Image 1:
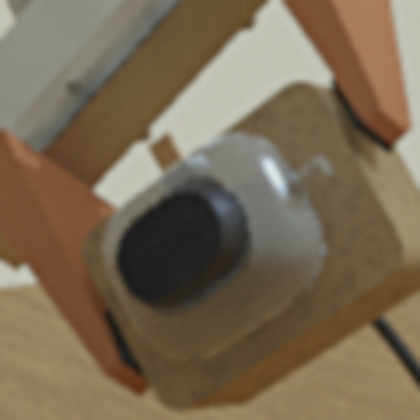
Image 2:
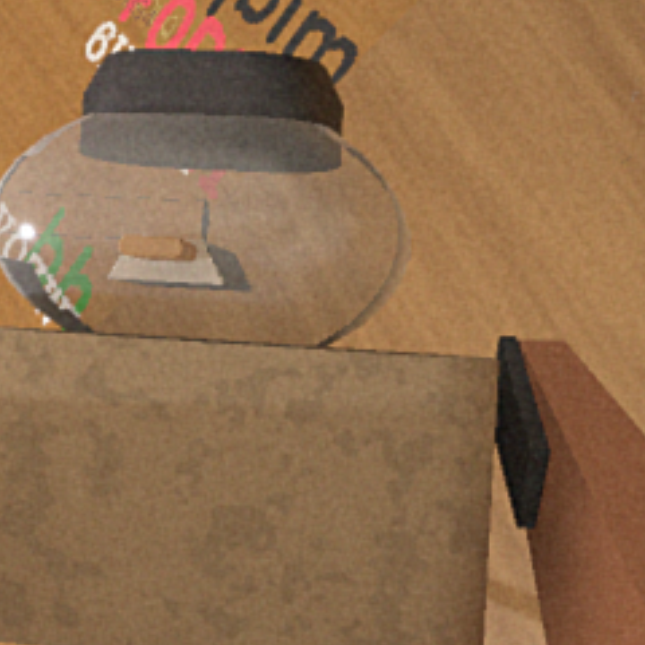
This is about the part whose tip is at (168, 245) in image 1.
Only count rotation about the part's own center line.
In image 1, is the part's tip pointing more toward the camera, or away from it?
toward
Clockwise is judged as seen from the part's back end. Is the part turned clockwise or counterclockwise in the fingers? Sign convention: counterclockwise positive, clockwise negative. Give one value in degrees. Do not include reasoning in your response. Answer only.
+11.0
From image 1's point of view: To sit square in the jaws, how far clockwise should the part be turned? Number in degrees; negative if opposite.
-11.0
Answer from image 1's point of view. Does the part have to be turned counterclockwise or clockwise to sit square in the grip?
counterclockwise
